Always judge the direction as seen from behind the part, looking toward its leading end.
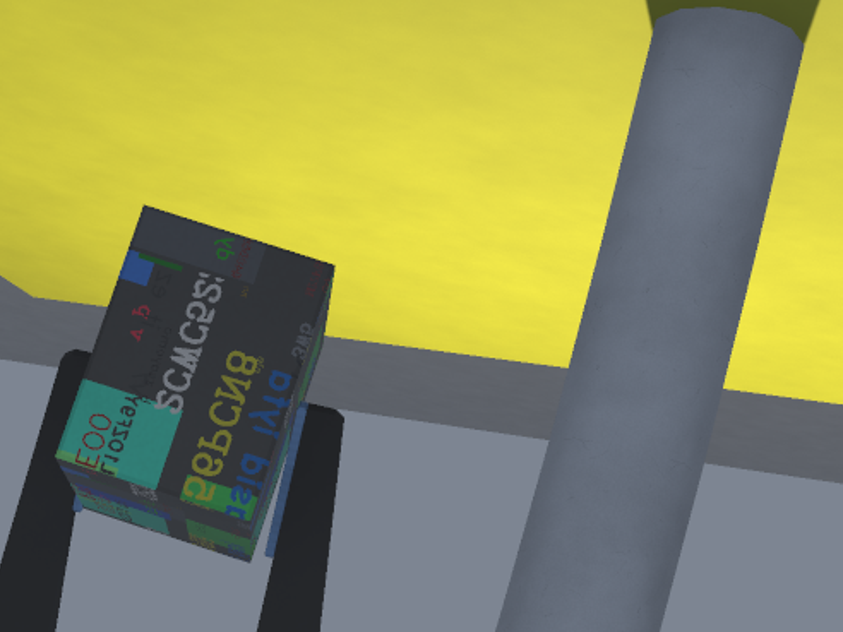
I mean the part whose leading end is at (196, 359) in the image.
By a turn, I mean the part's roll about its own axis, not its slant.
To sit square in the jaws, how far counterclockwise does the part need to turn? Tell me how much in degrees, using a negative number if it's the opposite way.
-5
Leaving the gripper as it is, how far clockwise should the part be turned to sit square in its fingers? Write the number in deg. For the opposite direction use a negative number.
+5
